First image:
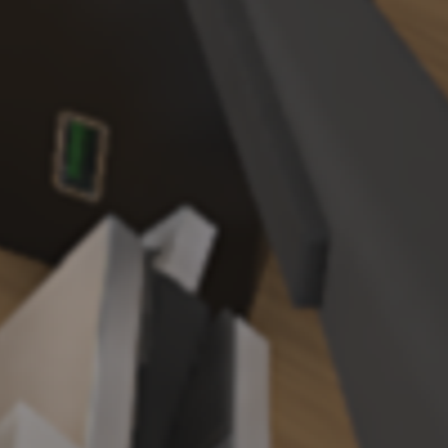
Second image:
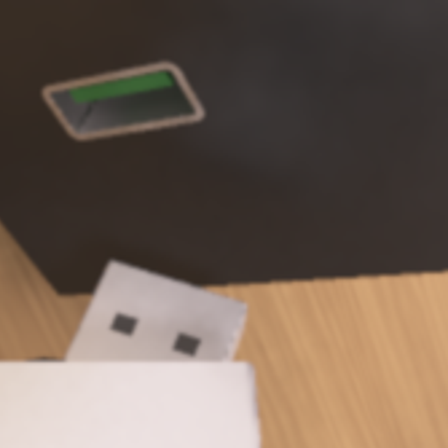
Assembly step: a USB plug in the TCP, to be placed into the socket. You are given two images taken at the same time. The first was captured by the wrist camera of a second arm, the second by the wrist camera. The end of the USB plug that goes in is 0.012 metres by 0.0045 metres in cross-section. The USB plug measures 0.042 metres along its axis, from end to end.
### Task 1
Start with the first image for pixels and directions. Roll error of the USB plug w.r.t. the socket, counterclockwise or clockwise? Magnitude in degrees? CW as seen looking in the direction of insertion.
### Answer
32° clockwise
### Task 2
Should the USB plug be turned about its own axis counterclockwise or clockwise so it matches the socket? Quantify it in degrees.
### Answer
32° counterclockwise
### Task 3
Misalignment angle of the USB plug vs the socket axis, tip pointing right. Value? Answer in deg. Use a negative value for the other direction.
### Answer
0
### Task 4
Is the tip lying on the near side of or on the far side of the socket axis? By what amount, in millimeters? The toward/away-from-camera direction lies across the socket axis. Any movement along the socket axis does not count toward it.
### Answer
4 mm to the near side
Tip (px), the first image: (171, 238)
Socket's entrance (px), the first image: (80, 156)
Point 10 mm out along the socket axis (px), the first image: (55, 216)
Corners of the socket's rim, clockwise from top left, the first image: (65, 115), (102, 127), (94, 197), (58, 184)
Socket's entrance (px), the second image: (121, 103)
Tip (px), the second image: (177, 295)
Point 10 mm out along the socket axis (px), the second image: (74, 192)
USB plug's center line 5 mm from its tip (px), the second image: (157, 342)
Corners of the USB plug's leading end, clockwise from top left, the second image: (110, 258), (248, 301), (243, 332), (110, 290)
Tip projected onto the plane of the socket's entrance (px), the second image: (209, 220)
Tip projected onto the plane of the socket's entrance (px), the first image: (190, 185)
